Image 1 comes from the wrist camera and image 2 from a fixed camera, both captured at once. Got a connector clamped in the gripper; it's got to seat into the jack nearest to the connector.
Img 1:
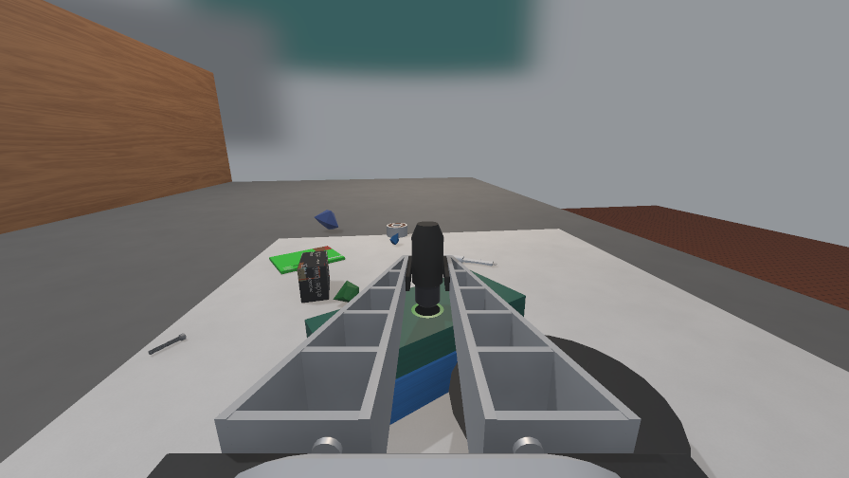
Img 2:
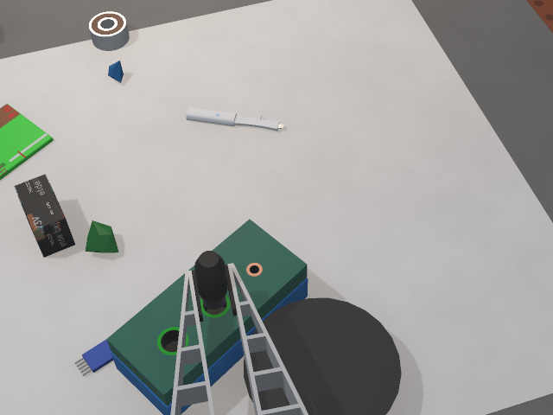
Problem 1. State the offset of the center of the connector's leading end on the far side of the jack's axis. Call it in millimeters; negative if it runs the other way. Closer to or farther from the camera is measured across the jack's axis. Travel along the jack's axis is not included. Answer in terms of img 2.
0.0
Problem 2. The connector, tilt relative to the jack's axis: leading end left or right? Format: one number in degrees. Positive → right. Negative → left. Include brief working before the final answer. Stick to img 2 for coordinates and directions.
Leading end at [214, 301]
30 mm back along its center line: [211, 274]
If it were straight, that would be at [210, 274]
The difference has a component of 0.3 px right
At about 1.75 px/mm, that's 0.3 / 1.75 = 0.2 mm
Its tail end leans asin(0.2 / 30) = 0° that way
Final answer: 0
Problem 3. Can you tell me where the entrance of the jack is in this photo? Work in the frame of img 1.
[427, 309]
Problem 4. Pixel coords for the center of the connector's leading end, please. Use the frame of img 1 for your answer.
[427, 303]
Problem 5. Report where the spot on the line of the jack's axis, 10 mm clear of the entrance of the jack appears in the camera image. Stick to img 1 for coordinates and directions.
[427, 293]
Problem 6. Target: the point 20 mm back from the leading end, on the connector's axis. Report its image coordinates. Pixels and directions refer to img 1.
[427, 270]
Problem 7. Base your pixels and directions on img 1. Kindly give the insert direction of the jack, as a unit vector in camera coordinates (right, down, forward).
[0.01, 0.96, 0.27]
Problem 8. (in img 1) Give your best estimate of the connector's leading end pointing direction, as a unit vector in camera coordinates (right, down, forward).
[0.00, 0.96, 0.27]
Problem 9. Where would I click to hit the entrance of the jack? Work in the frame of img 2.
[214, 304]
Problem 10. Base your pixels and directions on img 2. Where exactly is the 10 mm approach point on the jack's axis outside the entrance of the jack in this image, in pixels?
[213, 295]
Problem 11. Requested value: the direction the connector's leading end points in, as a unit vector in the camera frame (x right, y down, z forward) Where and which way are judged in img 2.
[0.01, 0.60, 0.80]
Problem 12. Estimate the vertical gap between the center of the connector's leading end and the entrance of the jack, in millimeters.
3.8
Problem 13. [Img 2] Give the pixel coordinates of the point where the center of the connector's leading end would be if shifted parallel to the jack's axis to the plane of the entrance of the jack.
[215, 304]
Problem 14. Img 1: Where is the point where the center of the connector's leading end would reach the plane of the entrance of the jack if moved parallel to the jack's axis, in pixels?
[427, 309]
